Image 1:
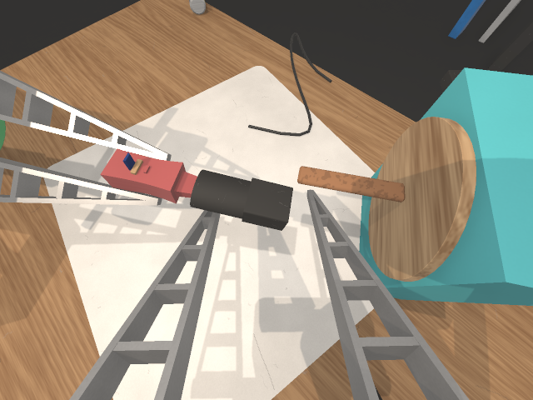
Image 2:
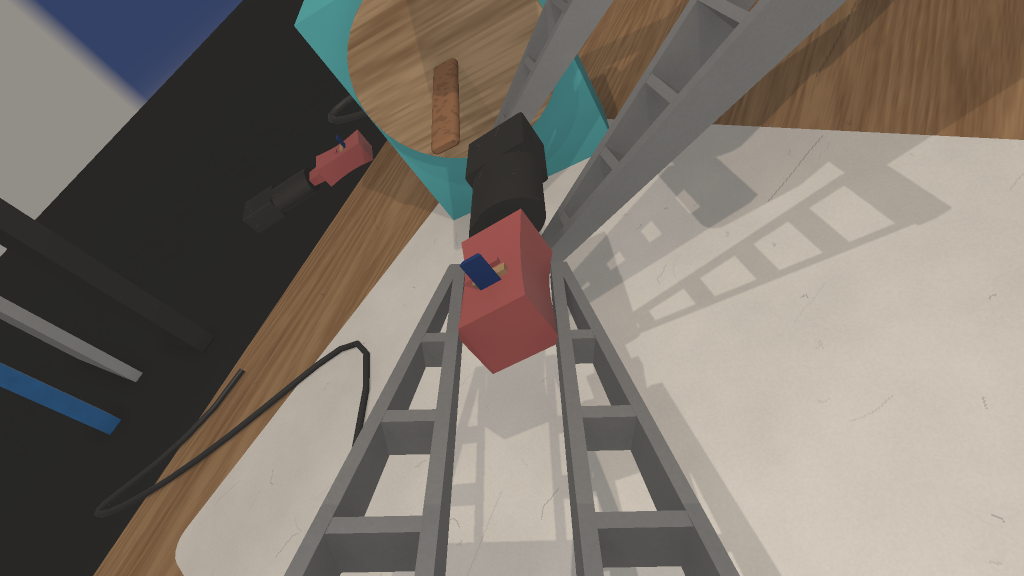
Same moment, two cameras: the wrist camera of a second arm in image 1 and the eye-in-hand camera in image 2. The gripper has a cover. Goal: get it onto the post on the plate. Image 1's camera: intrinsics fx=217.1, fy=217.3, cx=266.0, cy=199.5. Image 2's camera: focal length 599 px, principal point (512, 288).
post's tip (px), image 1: (298, 174)
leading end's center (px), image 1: (287, 209)
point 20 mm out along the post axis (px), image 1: (263, 168)
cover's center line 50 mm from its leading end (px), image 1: (198, 188)
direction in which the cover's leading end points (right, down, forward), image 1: [0.97, 0.23, 0.07]
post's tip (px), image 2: (445, 146)
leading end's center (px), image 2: (506, 145)
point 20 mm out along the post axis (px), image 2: (445, 183)
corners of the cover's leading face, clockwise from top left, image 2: (467, 144), (521, 110), (545, 146), (492, 178)
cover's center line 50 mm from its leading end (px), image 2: (507, 225)
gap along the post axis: 2.1 mm
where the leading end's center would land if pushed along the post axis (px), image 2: (505, 141)
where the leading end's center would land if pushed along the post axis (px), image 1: (291, 210)
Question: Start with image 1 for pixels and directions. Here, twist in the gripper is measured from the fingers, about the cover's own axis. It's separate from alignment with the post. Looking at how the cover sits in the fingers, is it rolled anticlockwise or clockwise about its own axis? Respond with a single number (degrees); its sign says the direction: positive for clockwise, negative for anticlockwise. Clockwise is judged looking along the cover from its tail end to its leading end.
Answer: -31.8
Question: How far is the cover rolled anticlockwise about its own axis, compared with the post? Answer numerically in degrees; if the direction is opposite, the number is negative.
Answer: 4.9
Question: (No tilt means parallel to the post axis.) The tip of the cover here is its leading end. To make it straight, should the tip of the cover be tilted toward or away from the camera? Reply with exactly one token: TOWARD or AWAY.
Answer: TOWARD
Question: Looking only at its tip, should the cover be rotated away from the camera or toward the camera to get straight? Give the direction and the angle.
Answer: Toward the camera, 9.9°
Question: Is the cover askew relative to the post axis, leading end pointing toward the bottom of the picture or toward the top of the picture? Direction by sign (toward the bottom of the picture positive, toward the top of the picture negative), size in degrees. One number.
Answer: 3.2
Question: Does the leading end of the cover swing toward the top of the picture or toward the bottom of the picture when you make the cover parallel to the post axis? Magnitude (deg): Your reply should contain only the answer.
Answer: up, 3.2°
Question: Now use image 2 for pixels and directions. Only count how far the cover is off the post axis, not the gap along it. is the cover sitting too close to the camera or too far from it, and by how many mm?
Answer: too close to the camera, 0.8 mm
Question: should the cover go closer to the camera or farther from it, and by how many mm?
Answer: farther from the camera, 0.8 mm
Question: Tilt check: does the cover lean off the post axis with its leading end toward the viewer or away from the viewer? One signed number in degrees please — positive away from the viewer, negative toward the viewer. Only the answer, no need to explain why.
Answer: 9.8
